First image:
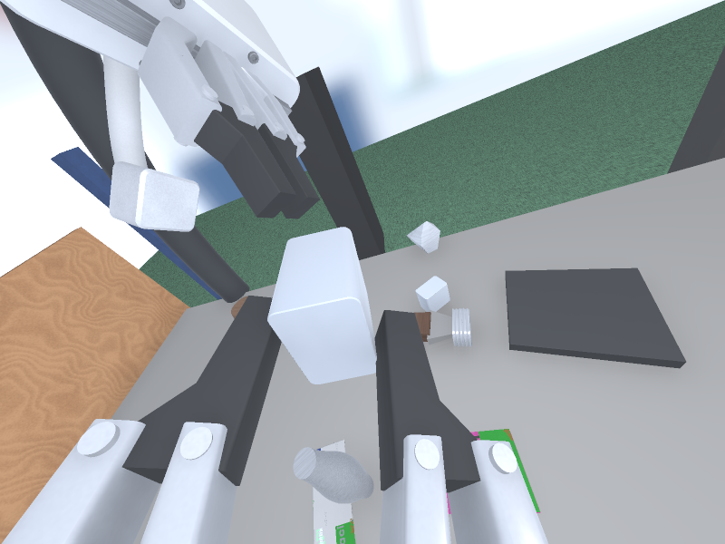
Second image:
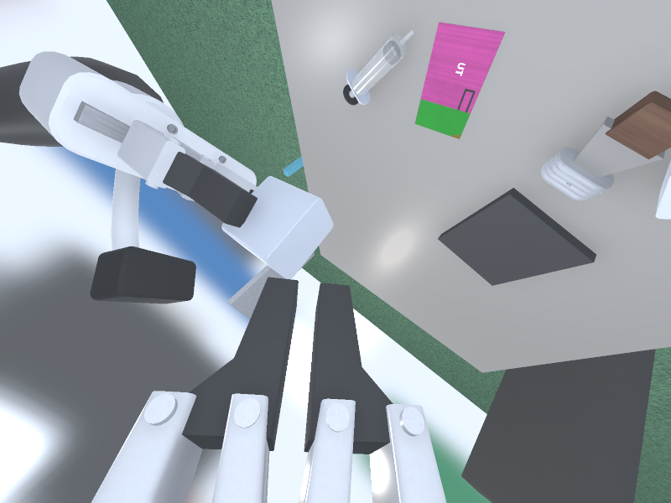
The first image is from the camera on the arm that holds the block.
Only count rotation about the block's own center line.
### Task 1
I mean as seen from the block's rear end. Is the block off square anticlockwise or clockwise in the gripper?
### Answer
Anticlockwise

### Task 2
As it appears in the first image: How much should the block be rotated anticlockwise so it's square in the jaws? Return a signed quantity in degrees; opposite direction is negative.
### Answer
-20

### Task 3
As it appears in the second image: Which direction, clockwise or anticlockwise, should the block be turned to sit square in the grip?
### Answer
Anticlockwise

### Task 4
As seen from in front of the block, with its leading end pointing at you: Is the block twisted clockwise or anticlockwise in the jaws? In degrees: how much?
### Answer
Clockwise, 20°
